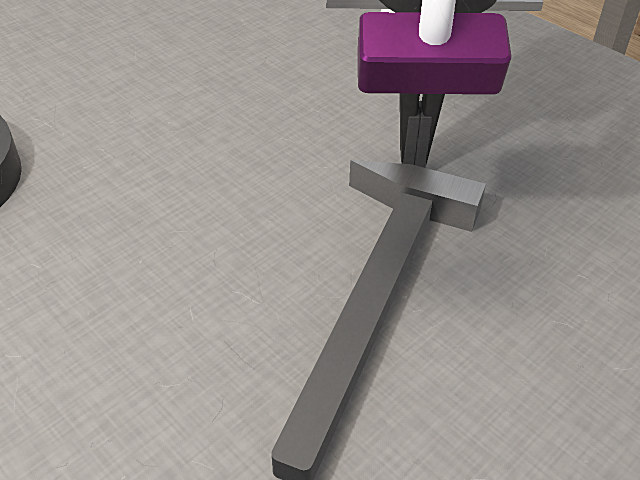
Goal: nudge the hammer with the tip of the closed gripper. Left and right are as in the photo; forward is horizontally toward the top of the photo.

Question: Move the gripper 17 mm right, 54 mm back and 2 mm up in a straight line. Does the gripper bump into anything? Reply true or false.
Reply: true
